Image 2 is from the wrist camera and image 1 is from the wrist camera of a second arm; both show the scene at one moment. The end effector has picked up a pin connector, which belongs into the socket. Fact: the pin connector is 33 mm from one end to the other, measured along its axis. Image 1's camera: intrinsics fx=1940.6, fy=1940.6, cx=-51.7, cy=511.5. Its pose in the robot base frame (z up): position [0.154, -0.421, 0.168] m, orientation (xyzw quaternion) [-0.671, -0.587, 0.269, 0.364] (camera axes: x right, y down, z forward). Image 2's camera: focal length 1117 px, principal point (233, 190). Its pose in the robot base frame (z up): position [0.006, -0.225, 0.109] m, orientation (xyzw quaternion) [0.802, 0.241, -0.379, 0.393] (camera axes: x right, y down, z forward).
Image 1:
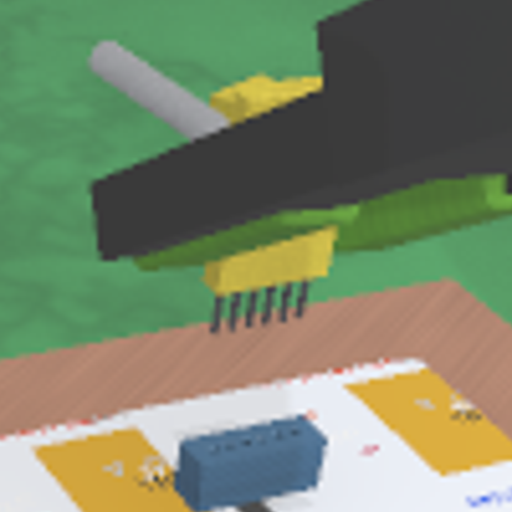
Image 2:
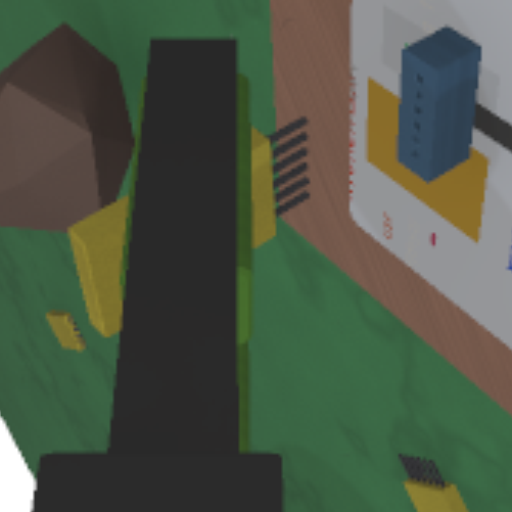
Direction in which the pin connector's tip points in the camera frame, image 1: [-0.06, 0.80, 0.60]
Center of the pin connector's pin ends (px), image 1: (256, 325)
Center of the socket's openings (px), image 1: (254, 440)
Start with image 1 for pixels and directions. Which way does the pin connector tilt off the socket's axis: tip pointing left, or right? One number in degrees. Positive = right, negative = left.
0.1
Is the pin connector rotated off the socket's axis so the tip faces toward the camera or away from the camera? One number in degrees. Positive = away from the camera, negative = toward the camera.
0.6
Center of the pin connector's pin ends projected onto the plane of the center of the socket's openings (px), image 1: (237, 426)
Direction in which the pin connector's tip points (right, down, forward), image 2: [0.79, -0.46, 0.40]
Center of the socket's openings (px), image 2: (416, 118)
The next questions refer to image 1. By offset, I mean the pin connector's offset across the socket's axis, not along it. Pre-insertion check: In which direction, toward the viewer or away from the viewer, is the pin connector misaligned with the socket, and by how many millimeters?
Away from the viewer, 2.7 mm
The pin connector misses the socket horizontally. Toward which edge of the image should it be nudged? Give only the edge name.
right
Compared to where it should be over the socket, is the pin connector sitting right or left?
left
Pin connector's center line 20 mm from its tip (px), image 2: (179, 231)
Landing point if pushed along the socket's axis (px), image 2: (396, 107)
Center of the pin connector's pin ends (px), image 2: (306, 158)
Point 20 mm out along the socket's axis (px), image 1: (279, 309)
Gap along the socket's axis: 15.6 mm
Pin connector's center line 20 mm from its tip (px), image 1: (282, 185)
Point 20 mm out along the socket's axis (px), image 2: (298, 186)
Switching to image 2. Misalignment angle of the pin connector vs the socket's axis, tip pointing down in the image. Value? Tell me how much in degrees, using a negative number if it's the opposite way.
-0.6
